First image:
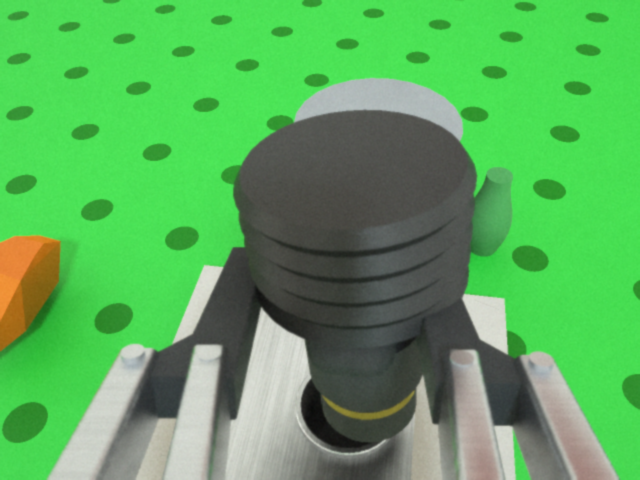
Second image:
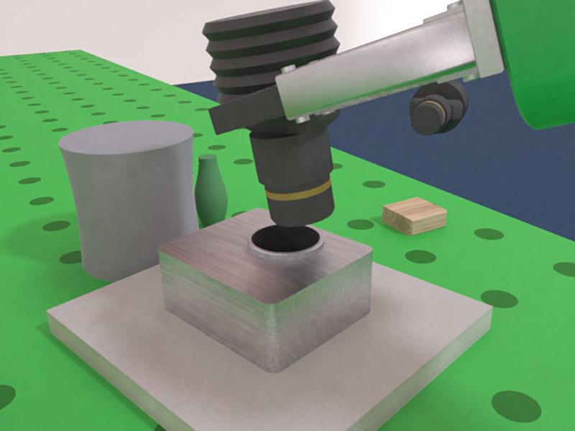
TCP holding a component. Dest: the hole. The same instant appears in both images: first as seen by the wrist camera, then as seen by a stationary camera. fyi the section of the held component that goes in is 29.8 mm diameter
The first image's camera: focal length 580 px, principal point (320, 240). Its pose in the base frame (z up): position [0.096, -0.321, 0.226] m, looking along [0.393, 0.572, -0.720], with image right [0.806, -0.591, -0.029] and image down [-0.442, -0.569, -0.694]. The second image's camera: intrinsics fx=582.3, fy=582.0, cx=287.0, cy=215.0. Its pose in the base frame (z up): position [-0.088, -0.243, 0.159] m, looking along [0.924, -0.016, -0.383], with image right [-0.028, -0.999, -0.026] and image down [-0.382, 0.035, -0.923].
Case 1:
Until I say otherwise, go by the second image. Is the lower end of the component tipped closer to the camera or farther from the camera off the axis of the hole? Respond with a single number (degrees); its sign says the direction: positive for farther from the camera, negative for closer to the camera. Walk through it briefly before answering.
Lower end at (303, 214)
50 mm back along its center line: (283, 106)
If it were straight, that would be at (301, 104)
The difference has a component of 0.5 px farther from the camera
At about 0.49 px/mm, that's 0.5 / 0.49 = 1.0 mm
Its tail end leans asin(1.0 / 50) = 1° that way, so its lower end points closer to the camera
So: -1
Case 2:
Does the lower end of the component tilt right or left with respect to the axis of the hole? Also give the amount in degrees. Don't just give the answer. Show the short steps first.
Lower end at (303, 214)
50 mm back along its center line: (283, 106)
If it were straight, that would be at (301, 104)
The difference has a component of 17.4 px left
At about 2.36 px/mm, that's 17.4 / 2.36 = 7.4 mm
Its tail end leans asin(7.4 / 50) = 9° that way, so its lower end points right
So: right, 9°
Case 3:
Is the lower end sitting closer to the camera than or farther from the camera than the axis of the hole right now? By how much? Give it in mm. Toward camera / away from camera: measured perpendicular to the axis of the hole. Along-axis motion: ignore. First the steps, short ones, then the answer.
The second image: lower end at (303, 214), hole at (285, 237)
The first image: lower end at (369, 402), hole at (347, 403)
Let g be the gap along the axis, d the offset away from the second image's camera, and s the offset to the right in the second image
s ≈ 8.2 mm
In the second image it looks 10.4 mm out along the axis: 0.91 g + 0.42 d - 0.01 s = 10.4
In the first image it looks 6.8 mm across the axis (right is positive): 0.8 d + 0.6 s = 6.8
Solving: g = 10.4 mm, d = 2.4 mm
So: farther, 2.4 mm
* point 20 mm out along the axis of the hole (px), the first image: (347, 371)
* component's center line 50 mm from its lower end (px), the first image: (360, 287)
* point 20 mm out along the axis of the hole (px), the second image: (284, 196)
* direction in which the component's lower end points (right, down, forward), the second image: [0.17, 0.92, 0.36]
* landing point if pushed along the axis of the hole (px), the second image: (303, 234)
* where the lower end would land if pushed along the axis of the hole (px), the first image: (368, 418)
